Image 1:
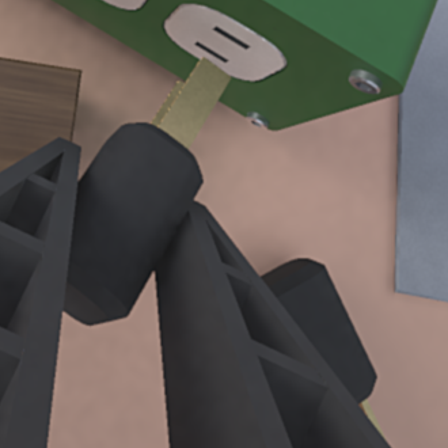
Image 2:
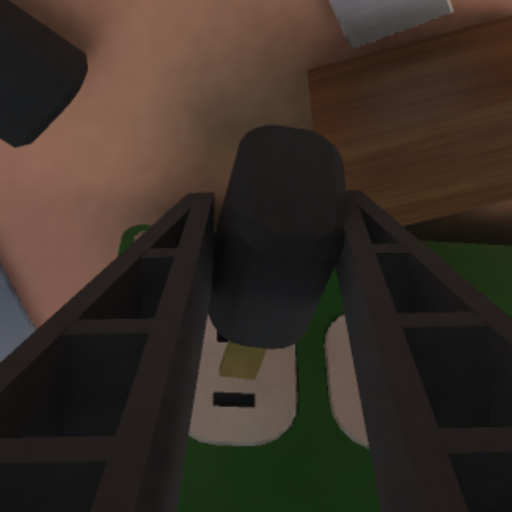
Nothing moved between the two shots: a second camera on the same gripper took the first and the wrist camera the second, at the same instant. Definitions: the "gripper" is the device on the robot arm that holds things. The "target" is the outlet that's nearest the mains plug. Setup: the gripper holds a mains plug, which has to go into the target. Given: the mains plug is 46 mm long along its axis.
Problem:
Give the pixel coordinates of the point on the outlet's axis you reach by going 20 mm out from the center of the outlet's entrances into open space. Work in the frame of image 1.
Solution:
(174, 136)
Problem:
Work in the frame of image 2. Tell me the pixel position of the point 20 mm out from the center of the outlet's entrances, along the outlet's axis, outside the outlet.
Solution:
(243, 287)
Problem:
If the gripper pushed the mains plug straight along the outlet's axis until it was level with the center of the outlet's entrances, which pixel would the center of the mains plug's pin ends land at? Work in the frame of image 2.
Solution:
(235, 367)
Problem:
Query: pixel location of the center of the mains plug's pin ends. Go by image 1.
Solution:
(203, 78)
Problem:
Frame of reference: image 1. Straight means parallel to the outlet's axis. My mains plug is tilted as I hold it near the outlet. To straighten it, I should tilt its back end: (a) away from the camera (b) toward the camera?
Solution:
a
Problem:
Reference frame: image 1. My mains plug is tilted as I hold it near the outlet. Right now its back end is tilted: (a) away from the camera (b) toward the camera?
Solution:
b
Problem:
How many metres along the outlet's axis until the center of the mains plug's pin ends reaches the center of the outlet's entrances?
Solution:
0.0076 m
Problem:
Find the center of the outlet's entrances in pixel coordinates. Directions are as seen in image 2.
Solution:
(235, 366)
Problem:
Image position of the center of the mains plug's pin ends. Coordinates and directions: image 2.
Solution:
(238, 337)
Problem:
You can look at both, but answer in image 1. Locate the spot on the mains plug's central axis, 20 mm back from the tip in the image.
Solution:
(150, 163)
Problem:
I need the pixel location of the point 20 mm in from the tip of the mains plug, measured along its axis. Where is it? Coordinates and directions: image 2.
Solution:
(260, 276)
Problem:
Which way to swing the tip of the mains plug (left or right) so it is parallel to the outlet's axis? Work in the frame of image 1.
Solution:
Left
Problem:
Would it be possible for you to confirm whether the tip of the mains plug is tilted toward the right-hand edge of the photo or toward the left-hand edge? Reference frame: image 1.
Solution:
It is tilted toward the right-hand edge.
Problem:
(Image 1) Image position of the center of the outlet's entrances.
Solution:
(221, 45)
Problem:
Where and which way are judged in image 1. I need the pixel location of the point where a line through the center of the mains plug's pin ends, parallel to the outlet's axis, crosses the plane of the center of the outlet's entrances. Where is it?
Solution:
(220, 45)
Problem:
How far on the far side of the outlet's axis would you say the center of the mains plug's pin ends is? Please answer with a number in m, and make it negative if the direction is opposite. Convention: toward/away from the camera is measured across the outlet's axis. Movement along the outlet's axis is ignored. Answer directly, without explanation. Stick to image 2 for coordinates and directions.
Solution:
0.0000
